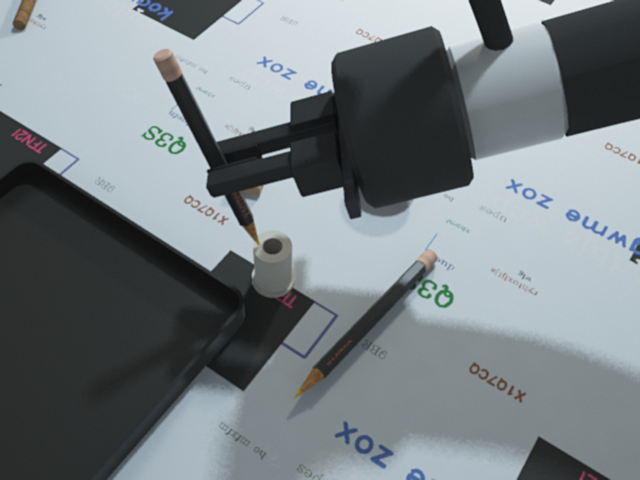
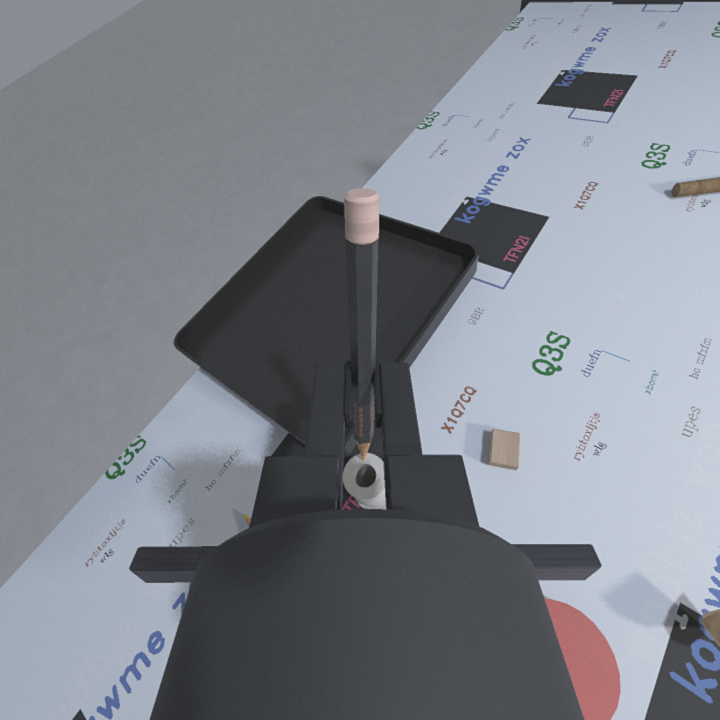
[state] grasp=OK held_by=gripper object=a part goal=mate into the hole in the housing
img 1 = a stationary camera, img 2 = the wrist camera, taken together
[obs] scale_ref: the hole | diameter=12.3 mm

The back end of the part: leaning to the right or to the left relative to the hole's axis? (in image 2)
Right
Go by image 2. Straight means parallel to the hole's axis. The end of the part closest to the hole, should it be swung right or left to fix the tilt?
It should be swung right.
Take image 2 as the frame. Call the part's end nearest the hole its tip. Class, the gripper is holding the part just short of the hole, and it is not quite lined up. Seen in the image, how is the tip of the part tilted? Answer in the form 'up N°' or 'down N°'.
down 19°
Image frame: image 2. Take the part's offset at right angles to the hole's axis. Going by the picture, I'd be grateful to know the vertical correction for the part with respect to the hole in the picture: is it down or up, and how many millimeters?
Down, 8 mm
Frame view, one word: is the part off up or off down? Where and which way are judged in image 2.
up
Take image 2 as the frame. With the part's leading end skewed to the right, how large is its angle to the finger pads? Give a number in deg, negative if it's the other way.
0
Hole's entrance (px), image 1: (272, 246)
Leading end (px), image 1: (259, 245)
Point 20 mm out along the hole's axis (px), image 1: (271, 226)
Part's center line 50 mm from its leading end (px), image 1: (228, 184)
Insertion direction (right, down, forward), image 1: [-0.03, 0.58, 0.82]
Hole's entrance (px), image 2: (364, 475)
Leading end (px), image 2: (363, 459)
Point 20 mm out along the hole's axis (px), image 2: (357, 467)
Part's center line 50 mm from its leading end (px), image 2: (363, 397)
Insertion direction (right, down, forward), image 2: [0.20, 0.48, 0.86]
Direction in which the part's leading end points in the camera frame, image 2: [0.01, 0.74, 0.67]
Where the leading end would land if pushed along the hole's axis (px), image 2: (364, 460)
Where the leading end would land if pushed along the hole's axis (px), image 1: (259, 246)
